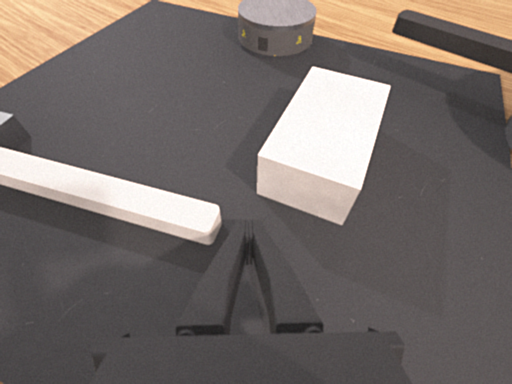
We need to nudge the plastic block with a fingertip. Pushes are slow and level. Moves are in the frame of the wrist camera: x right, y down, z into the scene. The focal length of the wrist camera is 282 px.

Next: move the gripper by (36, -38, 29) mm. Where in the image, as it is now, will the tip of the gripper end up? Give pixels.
(302, 171)

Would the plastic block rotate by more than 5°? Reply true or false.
false
